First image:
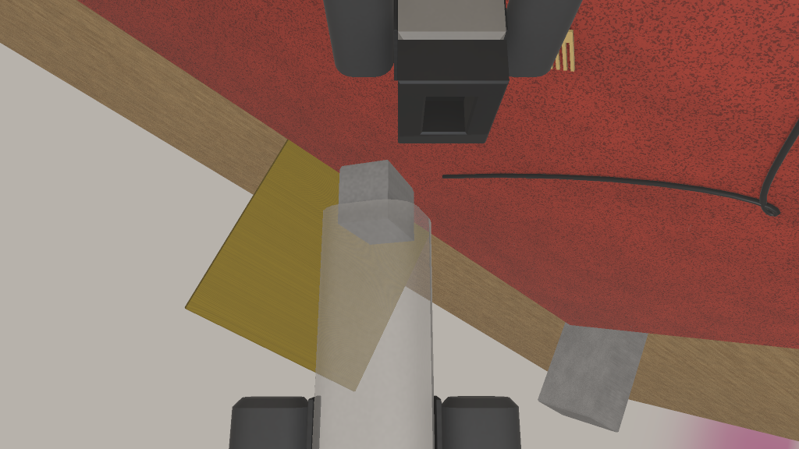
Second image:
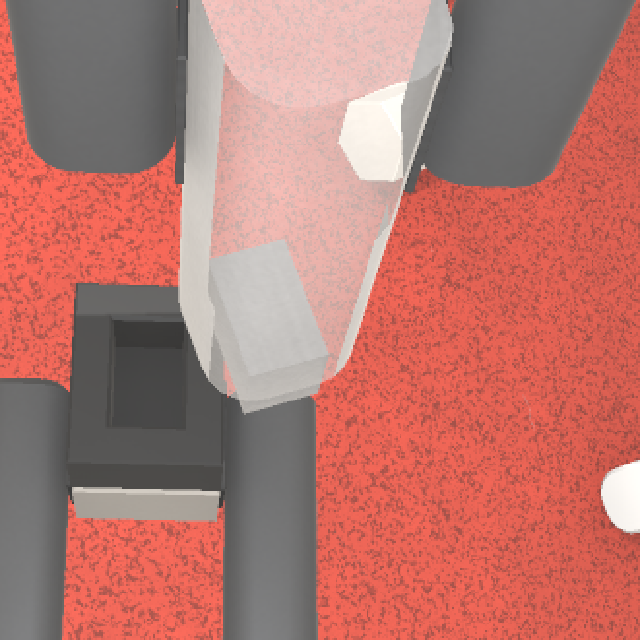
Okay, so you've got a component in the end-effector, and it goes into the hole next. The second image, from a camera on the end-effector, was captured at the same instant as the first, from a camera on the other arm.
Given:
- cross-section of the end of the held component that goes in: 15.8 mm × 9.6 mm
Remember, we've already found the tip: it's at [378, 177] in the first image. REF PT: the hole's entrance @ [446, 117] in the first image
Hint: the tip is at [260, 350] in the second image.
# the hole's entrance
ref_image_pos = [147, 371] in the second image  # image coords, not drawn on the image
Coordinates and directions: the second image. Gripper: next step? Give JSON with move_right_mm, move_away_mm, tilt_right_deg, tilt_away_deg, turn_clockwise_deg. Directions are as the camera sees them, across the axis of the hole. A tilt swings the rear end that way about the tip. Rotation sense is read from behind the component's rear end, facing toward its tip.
{"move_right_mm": -14.5, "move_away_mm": 3.9, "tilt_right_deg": 0, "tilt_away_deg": 1, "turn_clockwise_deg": 19}
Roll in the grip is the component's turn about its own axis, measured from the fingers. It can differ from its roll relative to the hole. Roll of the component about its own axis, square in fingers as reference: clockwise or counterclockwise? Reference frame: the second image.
counterclockwise
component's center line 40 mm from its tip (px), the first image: [376, 389]
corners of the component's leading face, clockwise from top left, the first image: [341, 166], [387, 159], [412, 187], [371, 192]
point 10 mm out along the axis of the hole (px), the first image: [448, 160]
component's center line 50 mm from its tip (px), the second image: [304, 92]
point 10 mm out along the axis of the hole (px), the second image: [146, 336]
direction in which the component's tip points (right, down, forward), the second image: [-0.05, 0.29, 0.96]
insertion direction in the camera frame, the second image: [-0.05, 0.31, 0.95]
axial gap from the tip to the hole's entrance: 15.7 mm
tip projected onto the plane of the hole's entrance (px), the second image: [251, 404]
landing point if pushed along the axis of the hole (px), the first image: [379, 106]
